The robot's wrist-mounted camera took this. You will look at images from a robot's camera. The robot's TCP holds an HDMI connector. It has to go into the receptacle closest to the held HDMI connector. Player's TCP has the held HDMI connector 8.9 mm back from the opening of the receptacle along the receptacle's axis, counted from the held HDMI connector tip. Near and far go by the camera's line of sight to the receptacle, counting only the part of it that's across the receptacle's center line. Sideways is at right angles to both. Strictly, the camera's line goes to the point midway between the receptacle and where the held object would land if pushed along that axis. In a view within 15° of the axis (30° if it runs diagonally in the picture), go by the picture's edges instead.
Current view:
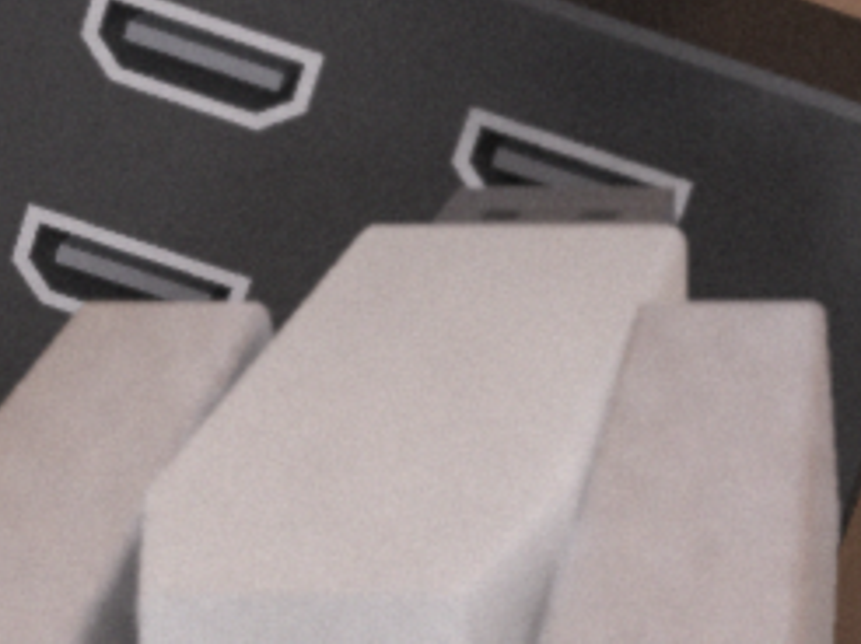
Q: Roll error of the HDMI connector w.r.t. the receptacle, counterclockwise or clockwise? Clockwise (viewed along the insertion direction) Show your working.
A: Across its tip, its midline runs from [462, 217] to [677, 217]
Matched to the receptacle, that would run from [467, 182] to [671, 252]
So it's rolled about 20° counterclockwise
=> Counterclockwise

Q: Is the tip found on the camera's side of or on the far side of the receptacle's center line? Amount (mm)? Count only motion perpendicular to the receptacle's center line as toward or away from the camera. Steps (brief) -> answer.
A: Tip at [569, 217], receptacle at [567, 187]
Gap along the axis ≈ 8.9 mm
Pushed straight in, it lands at [605, 157]
Its miss has a component of 45.5 px towards the camera
Scale that way ≈ 13.53 px/mm
Offset = 45.5 / 13.53 = 3.4 mm
=> Camera's side, 3.4 mm

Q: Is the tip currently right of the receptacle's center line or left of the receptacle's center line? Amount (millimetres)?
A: Right, 1.2 mm

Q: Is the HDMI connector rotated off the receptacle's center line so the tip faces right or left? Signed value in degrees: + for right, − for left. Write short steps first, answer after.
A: Tip at [569, 217]
30 mm back along its center line: [393, 511]
If it were straight, that would be at [393, 511]
The difference has a component of 0.0 px right
At about 20.73 px/mm, that's 0.0 / 20.73 = 0.0 mm
Its back end leans asin(0.0 / 30) = 0° that way
=> 0
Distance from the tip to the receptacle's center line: 3.6 mm
